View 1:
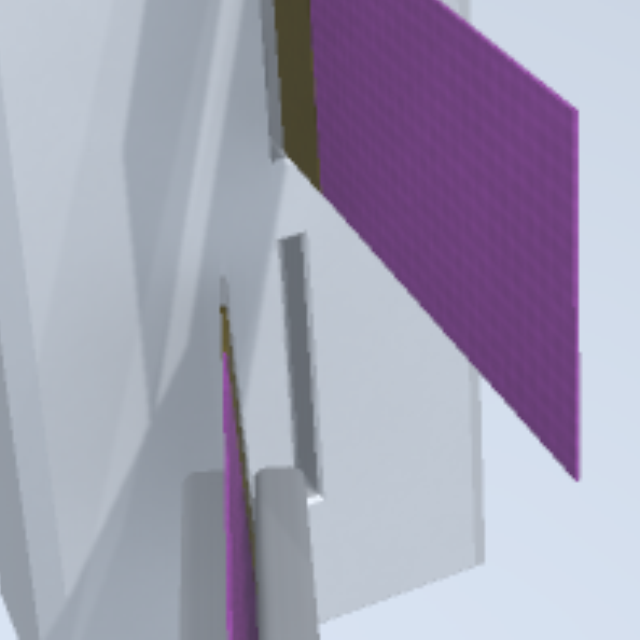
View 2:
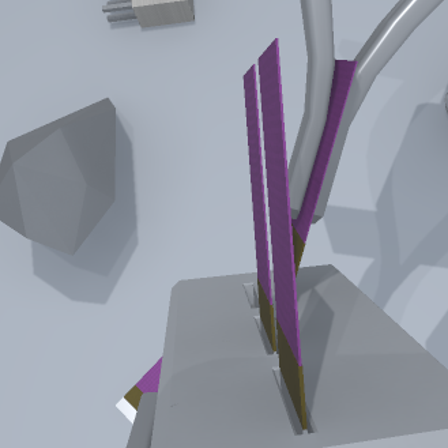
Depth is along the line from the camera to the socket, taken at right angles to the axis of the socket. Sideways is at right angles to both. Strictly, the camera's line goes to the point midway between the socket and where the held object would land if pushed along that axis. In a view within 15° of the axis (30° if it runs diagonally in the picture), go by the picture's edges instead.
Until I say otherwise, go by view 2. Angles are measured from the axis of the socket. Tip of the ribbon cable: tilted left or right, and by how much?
Left by 20°
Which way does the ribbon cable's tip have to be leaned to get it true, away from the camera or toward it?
Toward
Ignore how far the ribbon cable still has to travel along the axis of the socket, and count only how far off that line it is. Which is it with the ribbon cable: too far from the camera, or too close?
Too far from the camera, 1 mm.
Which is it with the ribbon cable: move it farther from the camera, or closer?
Move it closer to the camera, 1 mm.
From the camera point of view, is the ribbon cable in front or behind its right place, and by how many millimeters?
Behind, 1 mm
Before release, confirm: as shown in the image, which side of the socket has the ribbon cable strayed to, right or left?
Right
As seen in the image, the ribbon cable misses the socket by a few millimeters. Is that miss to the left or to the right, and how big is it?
To the right, 5 mm
